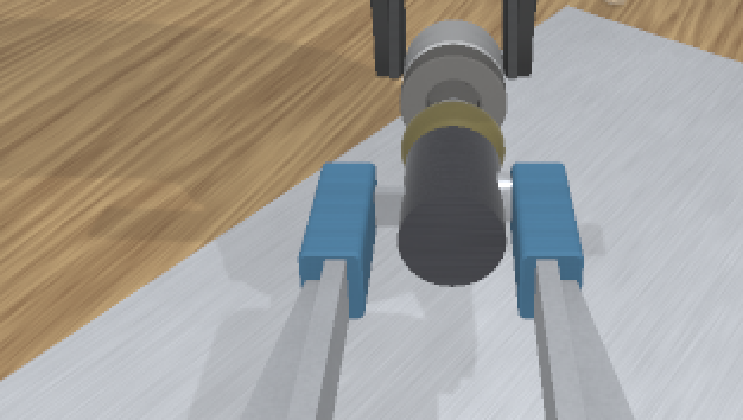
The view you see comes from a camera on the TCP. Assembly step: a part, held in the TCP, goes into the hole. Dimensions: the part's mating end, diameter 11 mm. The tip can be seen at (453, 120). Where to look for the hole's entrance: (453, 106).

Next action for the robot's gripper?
It's lined up and straight, so guide it straight in.
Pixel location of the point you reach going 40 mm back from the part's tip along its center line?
(452, 223)
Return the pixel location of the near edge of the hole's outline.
(453, 82)
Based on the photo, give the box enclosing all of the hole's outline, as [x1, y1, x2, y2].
[427, 82, 479, 129]
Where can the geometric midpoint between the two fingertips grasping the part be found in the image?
(443, 191)
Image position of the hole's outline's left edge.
(427, 105)
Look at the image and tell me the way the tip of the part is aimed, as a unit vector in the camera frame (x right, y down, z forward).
[0.00, -0.45, 0.89]
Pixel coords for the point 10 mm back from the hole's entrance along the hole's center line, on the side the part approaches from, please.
(453, 126)
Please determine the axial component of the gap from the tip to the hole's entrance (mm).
7.2 mm
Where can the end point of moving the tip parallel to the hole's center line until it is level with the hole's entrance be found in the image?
(453, 106)
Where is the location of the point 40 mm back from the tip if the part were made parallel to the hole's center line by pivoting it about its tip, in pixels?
(452, 223)
